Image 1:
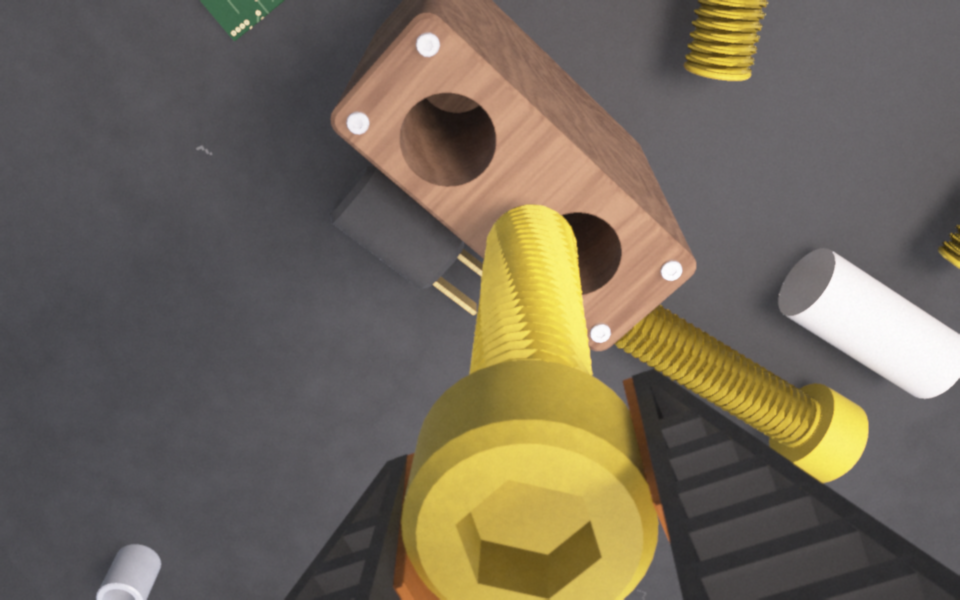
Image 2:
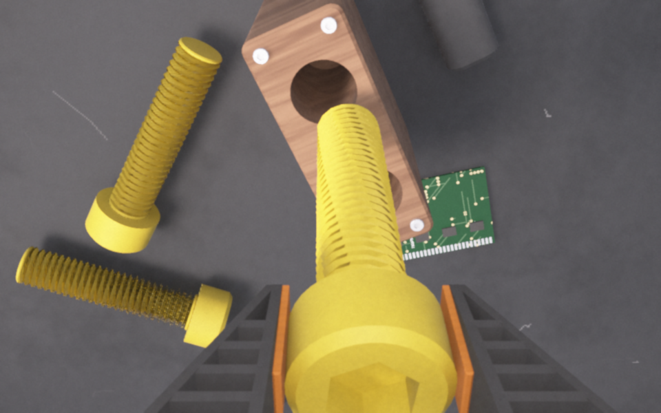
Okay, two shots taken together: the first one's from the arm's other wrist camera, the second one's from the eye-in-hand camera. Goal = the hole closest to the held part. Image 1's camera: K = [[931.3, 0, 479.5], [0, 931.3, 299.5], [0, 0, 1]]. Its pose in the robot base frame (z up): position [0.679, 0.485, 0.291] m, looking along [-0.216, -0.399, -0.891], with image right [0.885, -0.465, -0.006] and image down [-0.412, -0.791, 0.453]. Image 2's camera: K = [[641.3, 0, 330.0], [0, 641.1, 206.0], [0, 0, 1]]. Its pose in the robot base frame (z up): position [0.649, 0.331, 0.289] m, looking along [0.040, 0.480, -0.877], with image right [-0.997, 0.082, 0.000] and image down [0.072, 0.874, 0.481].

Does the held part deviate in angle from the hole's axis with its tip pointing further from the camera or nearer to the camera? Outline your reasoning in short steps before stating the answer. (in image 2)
Tip at (348, 131)
50 mm back along its center line: (356, 222)
If it were straight, that would be at (353, 208)
The difference has a component of 14.1 px further from the camera
At about 3.53 px/mm, that's 14.1 / 3.53 = 4.0 mm
Its tail end leans asin(4.0 / 50) = 5° that way, so its tip points nearer to the camera
=> nearer
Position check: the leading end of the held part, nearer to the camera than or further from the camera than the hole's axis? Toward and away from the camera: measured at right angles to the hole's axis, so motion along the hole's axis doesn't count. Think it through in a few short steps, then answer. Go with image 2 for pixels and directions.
Image 2: tip at (348, 131), hole at (323, 92)
Image 1: tip at (531, 245), hole at (575, 254)
Let g be the gap along the axis, d the offset away from image 2's camera, and s the offset to the right in image 2
s ≈ 7.5 mm
In image 2 it looks 11.6 mm out along the axis: 0.32 g + 0.95 d - 0.05 s = 11.6
In image 1 it looks -4.2 mm out along the axis: 0.42 g - 0.89 d + 0.17 s = -4.2
Solving: g = 8.0 mm, d = 9.9 mm
=> further
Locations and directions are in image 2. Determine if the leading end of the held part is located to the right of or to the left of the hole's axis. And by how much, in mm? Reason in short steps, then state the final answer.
Tip at (348, 131), hole at (323, 92)
Gap along the axis ≈ 8.1 mm
Pushed straight in, it lands at (347, 121)
Its miss has a component of 23.3 px to the right
Scale that way ≈ 3.12 px/mm
Offset = 23.3 / 3.12 = 7.5 mm
=> right, 7.5 mm
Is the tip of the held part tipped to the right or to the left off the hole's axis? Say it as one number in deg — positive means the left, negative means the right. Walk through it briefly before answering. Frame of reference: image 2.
Tip at (348, 131)
50 mm back along its center line: (356, 222)
If it were straight, that would be at (353, 208)
The difference has a component of 3.0 px to the right
At about 4.07 px/mm, that's 3.0 / 4.07 = 0.7 mm
Its tail end leans asin(0.7 / 50) = 1° that way, so its tip points to the left
=> 1
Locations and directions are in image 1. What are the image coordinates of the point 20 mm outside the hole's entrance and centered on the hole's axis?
(583, 293)
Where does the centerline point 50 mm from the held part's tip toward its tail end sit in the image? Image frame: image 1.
(530, 343)
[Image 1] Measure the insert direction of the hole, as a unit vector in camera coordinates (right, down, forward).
[0.01, -0.45, 0.89]
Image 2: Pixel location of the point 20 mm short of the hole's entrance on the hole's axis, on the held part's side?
(323, 115)
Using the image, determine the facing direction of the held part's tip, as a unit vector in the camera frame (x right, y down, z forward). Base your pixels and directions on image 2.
[-0.02, -0.55, 0.84]
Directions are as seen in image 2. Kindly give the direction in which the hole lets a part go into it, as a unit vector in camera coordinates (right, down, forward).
[0.00, -0.48, 0.88]
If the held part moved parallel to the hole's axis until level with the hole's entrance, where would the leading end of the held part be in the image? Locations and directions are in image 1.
(529, 230)
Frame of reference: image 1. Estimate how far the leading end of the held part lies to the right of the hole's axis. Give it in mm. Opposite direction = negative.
-9.7
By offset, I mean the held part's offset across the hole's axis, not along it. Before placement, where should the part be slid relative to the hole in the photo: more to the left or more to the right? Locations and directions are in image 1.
It should be slid more to the right.
